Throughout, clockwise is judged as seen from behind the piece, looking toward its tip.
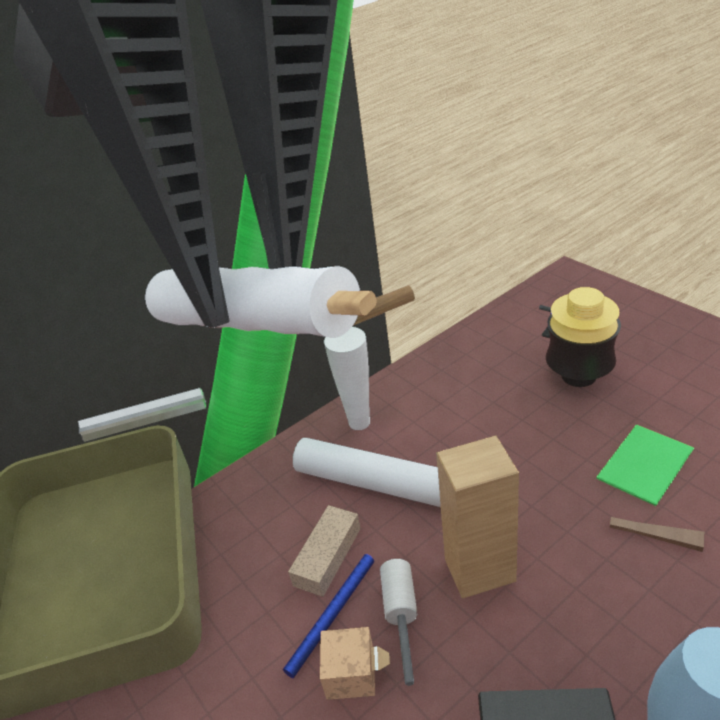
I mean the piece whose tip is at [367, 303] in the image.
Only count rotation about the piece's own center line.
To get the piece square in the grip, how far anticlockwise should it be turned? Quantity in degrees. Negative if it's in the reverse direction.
17.3
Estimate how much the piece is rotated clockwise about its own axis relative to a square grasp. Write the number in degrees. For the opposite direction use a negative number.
17.3
